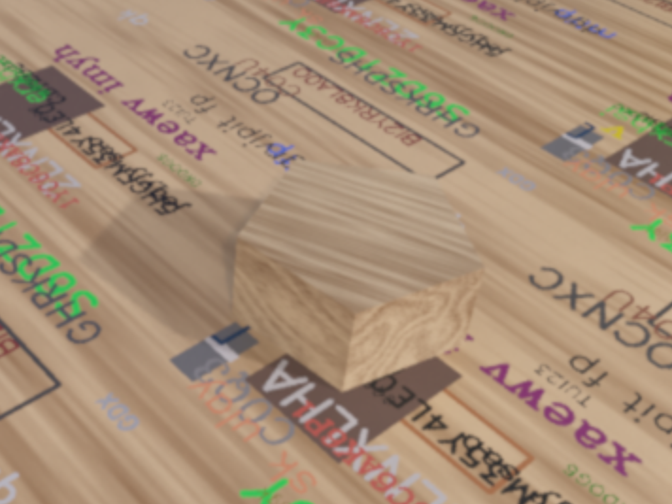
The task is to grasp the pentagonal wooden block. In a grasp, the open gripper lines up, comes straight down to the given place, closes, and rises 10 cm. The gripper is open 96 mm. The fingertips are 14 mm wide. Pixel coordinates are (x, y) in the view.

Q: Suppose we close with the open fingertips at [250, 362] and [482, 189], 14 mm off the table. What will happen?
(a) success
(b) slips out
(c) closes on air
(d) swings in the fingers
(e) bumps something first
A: a
